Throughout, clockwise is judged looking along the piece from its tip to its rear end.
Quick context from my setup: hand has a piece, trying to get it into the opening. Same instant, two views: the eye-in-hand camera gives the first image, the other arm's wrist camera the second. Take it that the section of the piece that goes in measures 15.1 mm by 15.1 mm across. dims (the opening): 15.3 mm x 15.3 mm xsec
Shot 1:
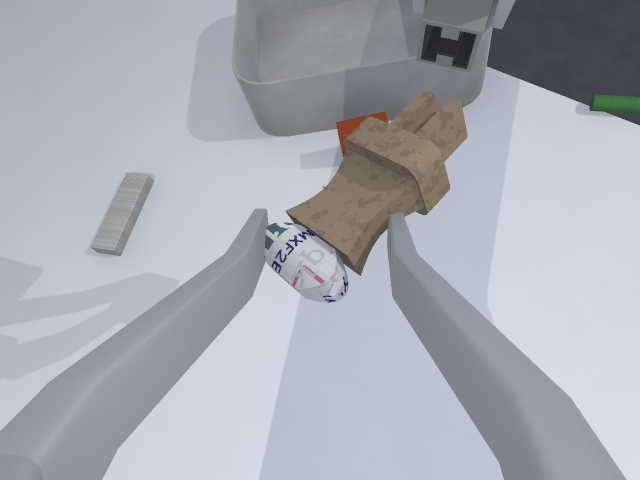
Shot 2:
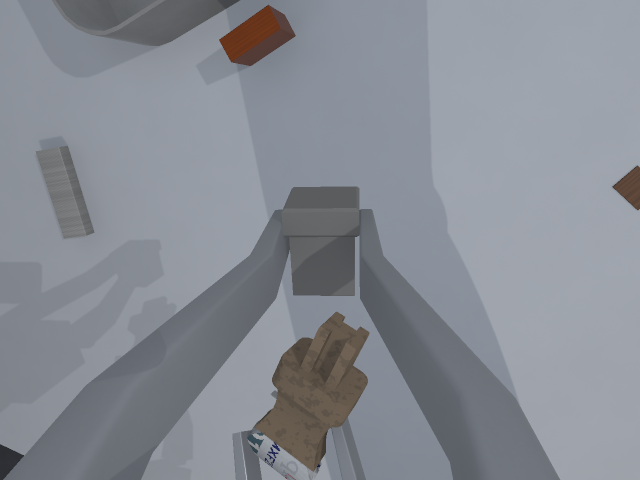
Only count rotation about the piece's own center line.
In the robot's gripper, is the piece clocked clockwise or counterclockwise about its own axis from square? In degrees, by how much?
Clockwise, 24 degrees
